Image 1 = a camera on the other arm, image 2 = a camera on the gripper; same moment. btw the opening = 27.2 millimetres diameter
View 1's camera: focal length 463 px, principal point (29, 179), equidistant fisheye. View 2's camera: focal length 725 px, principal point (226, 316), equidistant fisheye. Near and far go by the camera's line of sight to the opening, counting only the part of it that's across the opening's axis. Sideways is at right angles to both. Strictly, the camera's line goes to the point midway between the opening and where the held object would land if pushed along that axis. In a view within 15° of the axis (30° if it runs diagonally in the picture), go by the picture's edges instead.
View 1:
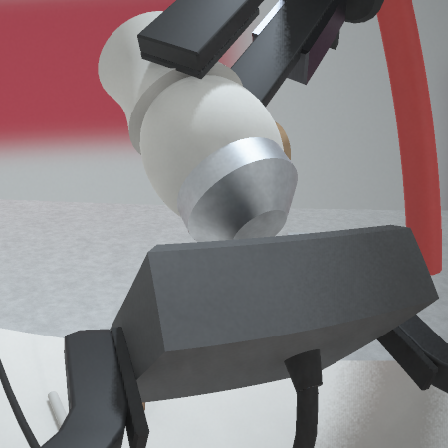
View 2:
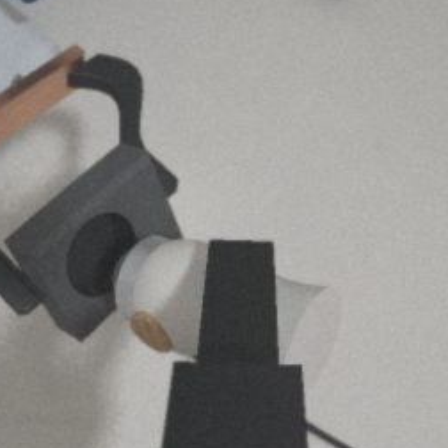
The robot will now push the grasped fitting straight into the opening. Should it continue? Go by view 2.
Not yet. Swing the grasped fitting's rear end 4° toward the bottom of the picture and 10° to the near side, pivoting on its tip. Shift the grasped fitting 1.2 mm toward the top of the picture and 1.8 mm to the near side. Then slide it straight in.
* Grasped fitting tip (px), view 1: (259, 231)
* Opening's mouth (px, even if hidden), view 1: (279, 274)
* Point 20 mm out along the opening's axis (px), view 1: (250, 187)
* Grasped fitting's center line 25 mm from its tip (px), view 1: (209, 147)
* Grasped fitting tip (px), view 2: (127, 271)
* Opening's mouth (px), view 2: (102, 255)
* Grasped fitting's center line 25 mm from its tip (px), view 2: (195, 298)
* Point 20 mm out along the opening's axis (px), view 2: (145, 275)
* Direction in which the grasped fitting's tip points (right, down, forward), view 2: [-0.83, -0.33, 0.45]
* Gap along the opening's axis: 10.7 mm
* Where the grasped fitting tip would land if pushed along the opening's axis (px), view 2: (105, 260)
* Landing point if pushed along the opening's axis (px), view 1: (275, 279)
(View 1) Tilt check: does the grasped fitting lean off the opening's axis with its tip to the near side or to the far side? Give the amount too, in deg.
1° to the near side
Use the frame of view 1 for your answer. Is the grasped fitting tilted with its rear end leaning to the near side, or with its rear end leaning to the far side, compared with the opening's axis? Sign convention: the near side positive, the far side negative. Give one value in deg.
-1
